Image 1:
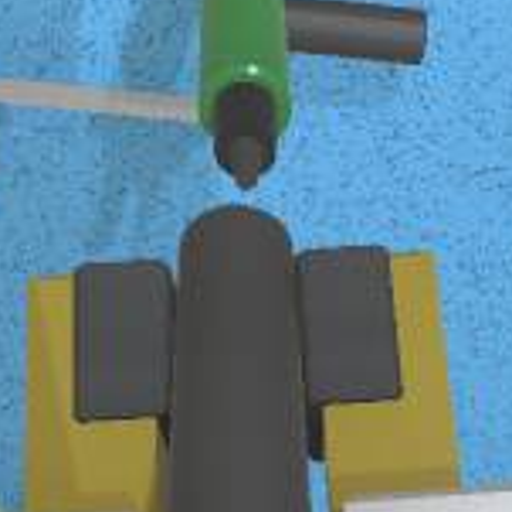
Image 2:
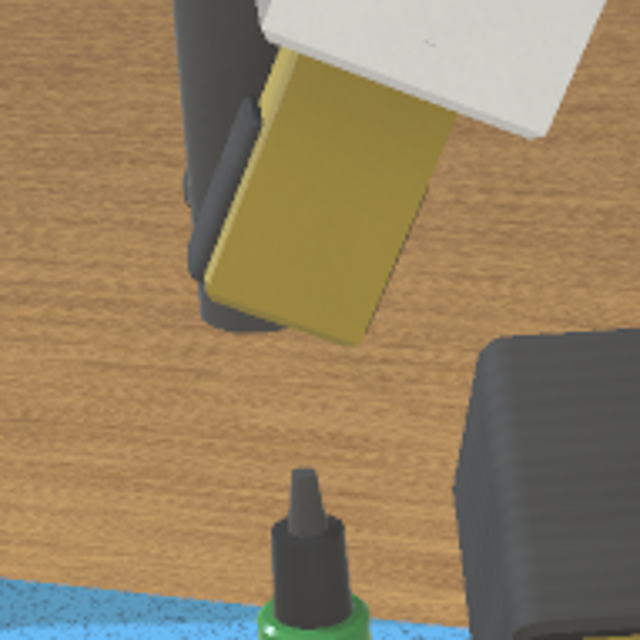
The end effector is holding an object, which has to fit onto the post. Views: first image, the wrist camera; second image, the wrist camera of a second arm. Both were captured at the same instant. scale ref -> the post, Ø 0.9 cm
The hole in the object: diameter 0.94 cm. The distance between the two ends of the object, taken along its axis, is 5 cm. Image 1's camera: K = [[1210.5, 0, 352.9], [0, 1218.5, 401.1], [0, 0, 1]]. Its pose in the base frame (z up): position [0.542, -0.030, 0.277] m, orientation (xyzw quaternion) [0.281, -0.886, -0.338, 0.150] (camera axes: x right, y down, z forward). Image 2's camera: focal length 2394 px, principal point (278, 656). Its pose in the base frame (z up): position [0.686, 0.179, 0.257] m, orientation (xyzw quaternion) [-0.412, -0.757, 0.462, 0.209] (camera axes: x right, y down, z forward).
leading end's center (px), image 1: (236, 251)
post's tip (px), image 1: (246, 181)
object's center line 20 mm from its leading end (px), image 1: (237, 370)
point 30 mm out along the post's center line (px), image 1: (249, 337)
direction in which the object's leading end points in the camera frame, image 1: [-0.08, -0.68, 0.73]
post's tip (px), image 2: (304, 472)
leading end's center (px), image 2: (260, 311)
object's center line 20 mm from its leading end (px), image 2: (246, 124)
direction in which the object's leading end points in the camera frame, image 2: [0.07, 0.87, 0.49]
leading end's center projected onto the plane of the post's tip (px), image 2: (273, 478)
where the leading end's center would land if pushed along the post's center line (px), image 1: (235, 158)

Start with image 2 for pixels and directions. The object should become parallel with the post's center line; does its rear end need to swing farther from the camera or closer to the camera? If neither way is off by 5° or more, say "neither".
neither

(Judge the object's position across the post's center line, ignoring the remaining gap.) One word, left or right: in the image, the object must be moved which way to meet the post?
right

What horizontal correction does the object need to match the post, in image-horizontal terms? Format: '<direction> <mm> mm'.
right 3.4 mm

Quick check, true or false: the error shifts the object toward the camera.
True

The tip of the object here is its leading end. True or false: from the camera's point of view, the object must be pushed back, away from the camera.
True

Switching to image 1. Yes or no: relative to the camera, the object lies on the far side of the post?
No
